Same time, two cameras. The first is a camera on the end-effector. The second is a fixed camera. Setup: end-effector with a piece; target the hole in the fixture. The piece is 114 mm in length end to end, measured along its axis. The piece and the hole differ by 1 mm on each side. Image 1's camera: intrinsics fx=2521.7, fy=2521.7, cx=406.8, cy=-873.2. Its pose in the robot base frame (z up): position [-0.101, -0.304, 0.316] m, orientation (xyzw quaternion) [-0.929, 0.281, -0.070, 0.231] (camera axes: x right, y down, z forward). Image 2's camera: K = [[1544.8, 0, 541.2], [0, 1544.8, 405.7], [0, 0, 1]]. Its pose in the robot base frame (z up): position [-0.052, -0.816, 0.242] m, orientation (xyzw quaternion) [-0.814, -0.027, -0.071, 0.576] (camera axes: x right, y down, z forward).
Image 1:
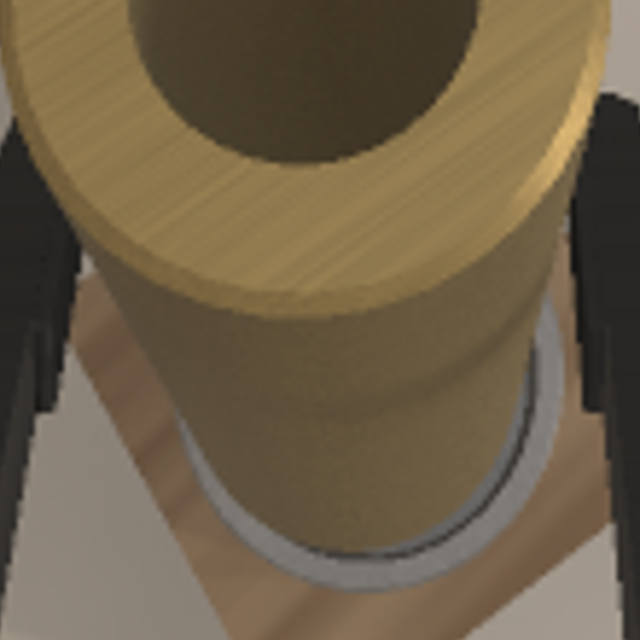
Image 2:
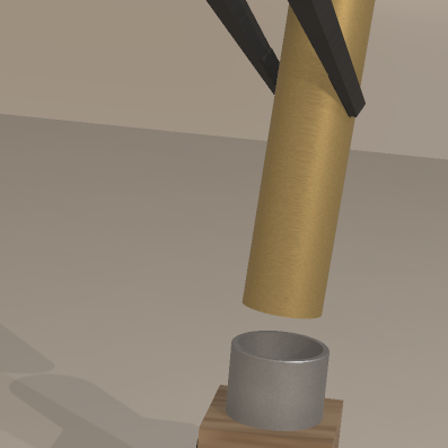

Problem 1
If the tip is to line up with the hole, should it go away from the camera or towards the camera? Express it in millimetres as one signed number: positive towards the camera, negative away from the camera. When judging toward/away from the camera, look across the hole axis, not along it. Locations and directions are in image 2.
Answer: +0.8
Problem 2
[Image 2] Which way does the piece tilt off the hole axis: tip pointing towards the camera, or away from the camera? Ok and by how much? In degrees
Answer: towards, 5°
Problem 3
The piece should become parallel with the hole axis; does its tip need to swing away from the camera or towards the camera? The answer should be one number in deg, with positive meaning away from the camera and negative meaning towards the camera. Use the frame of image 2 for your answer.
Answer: +5
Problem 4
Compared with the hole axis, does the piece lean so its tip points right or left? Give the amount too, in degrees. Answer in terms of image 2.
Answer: left, 4°
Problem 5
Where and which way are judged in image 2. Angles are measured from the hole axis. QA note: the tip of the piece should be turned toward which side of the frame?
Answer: Right
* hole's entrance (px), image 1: [368, 367]
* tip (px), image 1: [352, 359]
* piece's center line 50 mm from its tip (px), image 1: [337, 245]
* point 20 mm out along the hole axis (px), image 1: [364, 358]
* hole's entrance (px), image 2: [280, 345]
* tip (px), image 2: [282, 308]
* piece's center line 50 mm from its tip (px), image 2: [305, 166]
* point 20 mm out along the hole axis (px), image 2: [286, 290]
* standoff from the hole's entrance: 13.4 mm
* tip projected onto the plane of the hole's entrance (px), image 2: [278, 344]
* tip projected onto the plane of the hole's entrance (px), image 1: [355, 365]
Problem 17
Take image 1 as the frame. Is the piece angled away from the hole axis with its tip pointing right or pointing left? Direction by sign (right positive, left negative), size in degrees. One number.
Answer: 0
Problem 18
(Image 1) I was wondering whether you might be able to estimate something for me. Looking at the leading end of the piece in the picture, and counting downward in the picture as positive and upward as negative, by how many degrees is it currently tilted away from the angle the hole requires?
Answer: +6°
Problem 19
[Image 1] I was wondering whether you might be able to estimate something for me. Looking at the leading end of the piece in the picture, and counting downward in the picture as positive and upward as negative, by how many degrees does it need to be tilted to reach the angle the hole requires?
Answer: -6°
